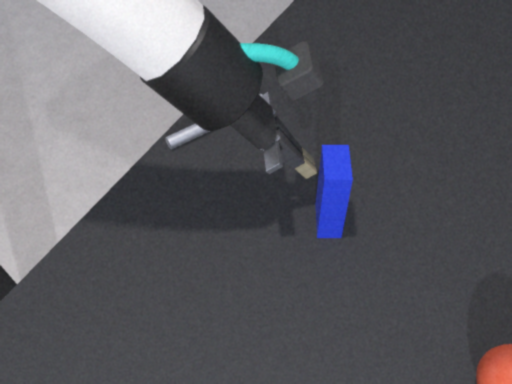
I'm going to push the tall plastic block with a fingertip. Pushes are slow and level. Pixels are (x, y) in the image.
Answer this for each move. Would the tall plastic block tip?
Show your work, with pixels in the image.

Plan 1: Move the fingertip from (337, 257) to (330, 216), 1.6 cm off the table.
Center of mass: (332, 193)
The push is 1.6 cm up, and the edge of the base is 2.2 cm past the center of mass.
Tipping takes table friction over about 1.4, and most tables have less.
Answer: No
